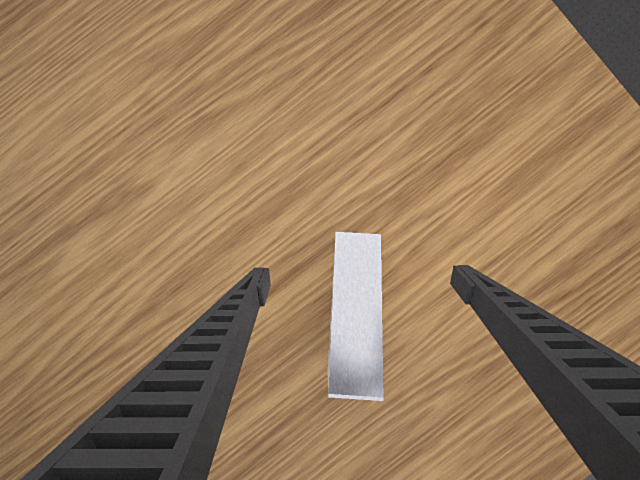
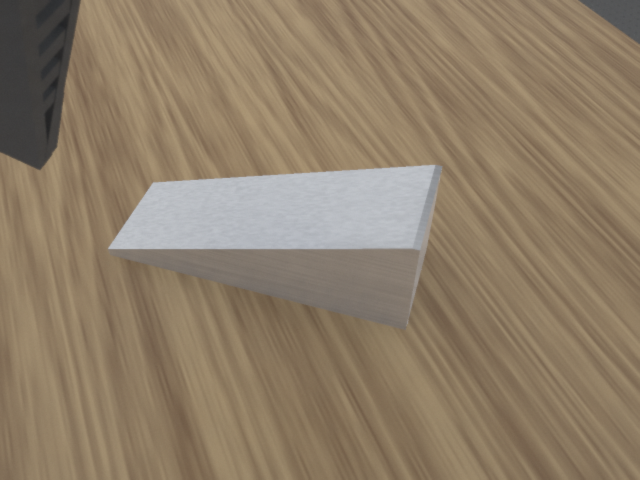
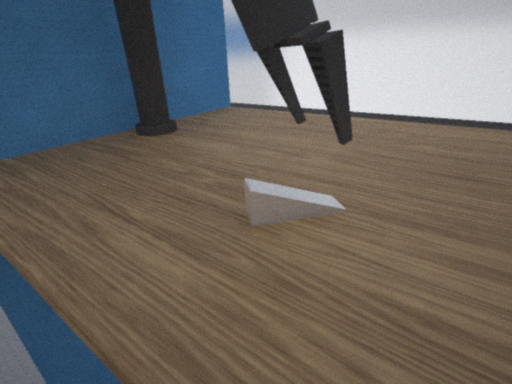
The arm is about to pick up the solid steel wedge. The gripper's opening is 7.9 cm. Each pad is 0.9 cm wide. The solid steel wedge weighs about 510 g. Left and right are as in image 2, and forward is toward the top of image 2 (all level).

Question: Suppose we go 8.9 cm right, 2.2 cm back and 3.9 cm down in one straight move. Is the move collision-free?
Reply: Yes.
